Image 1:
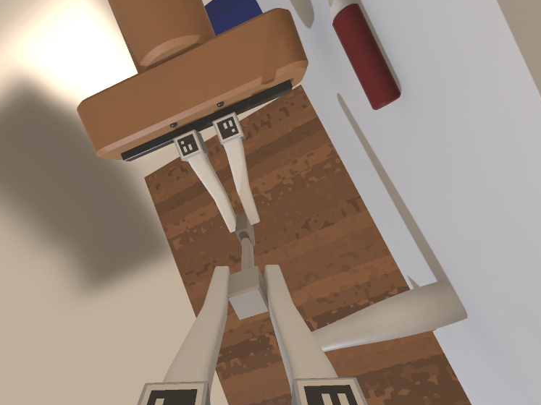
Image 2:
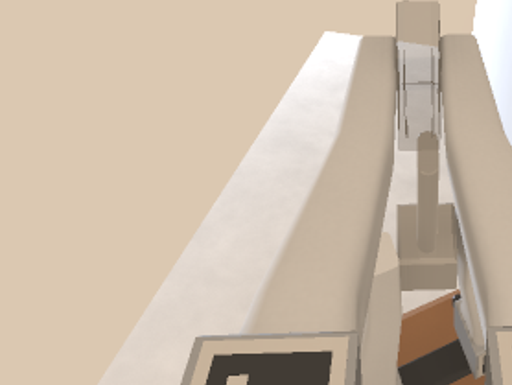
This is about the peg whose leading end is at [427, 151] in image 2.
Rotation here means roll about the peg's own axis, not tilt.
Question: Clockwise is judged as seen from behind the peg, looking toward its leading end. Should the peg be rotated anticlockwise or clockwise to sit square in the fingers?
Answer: clockwise
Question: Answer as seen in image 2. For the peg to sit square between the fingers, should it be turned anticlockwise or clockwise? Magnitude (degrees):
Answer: anticlockwise, 20°
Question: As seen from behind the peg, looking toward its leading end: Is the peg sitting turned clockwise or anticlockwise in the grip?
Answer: anticlockwise
